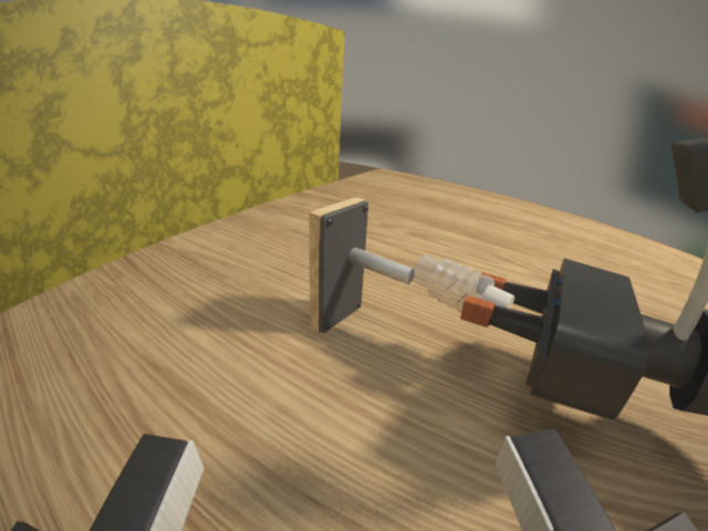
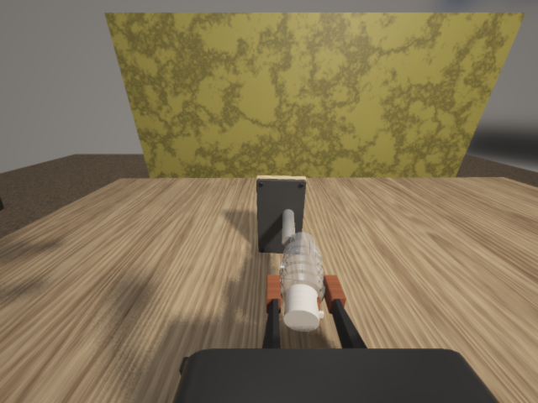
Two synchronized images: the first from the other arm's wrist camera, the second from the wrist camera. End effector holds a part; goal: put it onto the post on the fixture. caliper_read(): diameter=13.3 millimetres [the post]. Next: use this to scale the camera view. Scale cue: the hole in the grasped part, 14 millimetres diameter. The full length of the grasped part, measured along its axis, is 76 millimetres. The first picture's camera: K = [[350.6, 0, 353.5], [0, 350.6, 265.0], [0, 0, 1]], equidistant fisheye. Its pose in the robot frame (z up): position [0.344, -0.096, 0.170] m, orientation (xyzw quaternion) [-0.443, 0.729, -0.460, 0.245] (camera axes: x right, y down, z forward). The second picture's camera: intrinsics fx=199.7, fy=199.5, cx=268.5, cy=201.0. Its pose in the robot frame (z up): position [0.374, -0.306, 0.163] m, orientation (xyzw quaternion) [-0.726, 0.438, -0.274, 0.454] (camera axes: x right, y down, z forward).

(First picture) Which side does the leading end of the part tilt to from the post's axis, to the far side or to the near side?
Far side
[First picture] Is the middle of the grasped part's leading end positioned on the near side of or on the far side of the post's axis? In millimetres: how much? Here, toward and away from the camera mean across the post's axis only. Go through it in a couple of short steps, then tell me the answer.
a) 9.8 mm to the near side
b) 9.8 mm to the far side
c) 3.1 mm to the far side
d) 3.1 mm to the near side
The first picture: leading end at [419, 269], post at [410, 276]
The second picture: leading end at [302, 241], post at [288, 242]
Let g be the gap along the axis, d the offset away from the first picture's camera, and s the offset downward in the first picture
s ≈ -7.9 mm
In the first picture it looks 4.7 mm out along the axis: 0.93 g + 0.38 d + 0.01 s = 4.7
In the second picture it looks 12.6 mm across the axis (right is positive): 0.84 d - 0.55 s = 12.6
Solving: g = 1.1 mm, d = 9.8 mm
Answer: b
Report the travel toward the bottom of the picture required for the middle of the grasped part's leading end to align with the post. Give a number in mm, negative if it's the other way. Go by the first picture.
7.9
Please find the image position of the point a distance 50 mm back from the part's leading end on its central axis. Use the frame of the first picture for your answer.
[476, 295]
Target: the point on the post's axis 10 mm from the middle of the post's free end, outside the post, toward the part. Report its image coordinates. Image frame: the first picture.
[422, 281]
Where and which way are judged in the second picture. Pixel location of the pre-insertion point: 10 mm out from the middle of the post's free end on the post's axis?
[289, 248]
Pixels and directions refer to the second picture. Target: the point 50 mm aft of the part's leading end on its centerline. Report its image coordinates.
[301, 286]
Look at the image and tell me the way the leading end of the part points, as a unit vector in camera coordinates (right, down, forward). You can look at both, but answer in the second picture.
[0.15, -0.47, 0.87]
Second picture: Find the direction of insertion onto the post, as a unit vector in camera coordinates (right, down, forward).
[0.07, -0.44, 0.90]
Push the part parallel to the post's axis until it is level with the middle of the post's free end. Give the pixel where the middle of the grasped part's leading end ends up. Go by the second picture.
[302, 241]
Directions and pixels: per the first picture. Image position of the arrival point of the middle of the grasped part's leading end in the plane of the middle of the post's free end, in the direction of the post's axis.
[418, 268]
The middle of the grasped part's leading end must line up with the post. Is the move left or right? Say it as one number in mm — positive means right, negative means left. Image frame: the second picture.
-12.7
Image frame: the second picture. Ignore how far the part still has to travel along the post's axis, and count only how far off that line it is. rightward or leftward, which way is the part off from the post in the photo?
rightward
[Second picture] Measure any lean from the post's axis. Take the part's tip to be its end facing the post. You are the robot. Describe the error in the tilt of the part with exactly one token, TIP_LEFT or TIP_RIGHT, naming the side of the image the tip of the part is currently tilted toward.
TIP_RIGHT
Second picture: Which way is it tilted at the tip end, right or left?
right
